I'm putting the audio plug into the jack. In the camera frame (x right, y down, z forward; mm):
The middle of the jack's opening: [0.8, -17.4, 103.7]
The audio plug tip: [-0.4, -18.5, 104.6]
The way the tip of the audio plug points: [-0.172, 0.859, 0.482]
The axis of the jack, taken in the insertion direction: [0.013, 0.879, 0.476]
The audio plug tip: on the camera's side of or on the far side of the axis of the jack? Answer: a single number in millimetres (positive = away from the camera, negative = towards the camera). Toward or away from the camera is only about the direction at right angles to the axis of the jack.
1
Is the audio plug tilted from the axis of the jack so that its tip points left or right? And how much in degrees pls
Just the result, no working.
10.6° left
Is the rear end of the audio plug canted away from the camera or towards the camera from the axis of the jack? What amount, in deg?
0.9° towards
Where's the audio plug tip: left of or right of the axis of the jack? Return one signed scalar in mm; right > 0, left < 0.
-1
